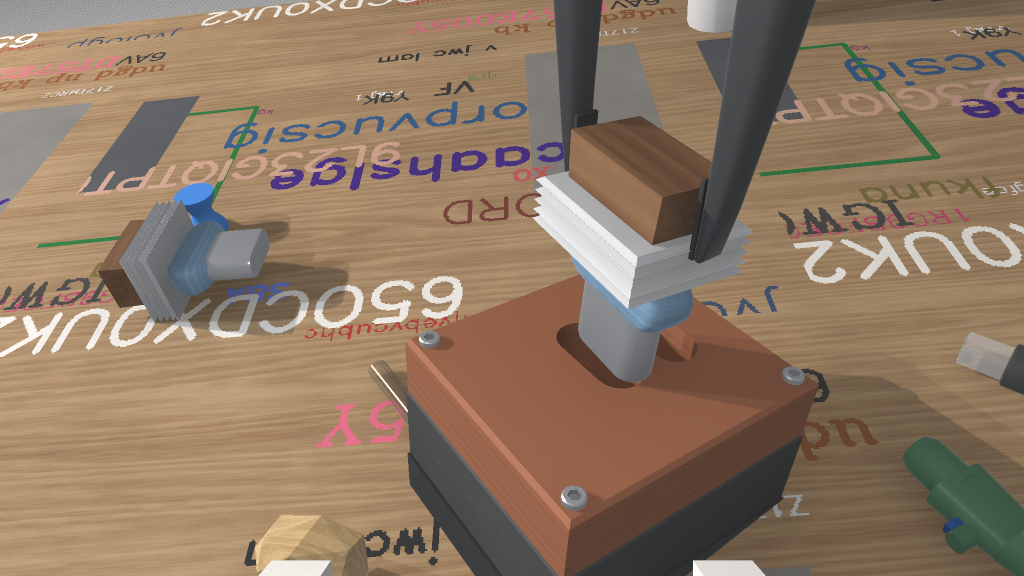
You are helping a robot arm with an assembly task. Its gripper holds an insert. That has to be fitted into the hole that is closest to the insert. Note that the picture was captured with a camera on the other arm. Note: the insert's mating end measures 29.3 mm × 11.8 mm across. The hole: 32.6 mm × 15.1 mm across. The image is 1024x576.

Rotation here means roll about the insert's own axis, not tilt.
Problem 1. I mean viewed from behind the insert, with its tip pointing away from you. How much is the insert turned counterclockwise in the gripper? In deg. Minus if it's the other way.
-5
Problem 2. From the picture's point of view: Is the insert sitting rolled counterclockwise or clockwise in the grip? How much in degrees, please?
5° clockwise
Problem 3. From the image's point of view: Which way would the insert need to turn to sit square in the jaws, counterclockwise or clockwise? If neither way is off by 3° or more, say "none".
counterclockwise
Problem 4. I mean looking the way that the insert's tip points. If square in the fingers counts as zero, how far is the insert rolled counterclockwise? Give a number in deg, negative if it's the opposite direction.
-5
